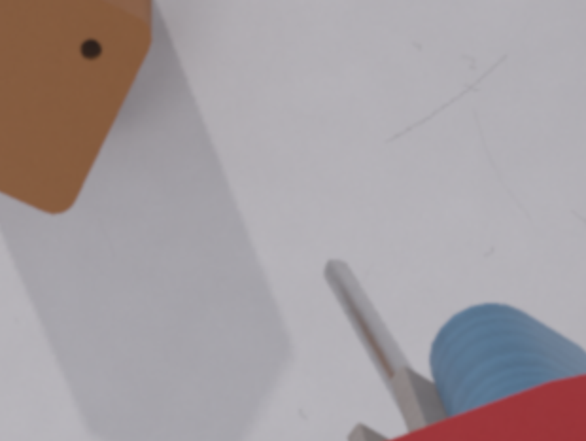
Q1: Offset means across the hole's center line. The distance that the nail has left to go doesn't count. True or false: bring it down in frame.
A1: False
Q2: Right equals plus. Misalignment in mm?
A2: 29 mm
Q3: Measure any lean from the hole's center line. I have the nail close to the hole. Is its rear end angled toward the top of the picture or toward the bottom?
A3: Top
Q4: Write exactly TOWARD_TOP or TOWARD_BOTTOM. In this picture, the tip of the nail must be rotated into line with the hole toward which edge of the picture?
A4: TOWARD_TOP
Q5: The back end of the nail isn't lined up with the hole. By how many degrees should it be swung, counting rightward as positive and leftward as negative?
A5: -3°
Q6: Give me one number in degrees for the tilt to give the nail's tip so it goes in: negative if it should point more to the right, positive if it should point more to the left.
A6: -3°
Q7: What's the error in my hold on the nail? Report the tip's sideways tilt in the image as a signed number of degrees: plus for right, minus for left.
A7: -3°
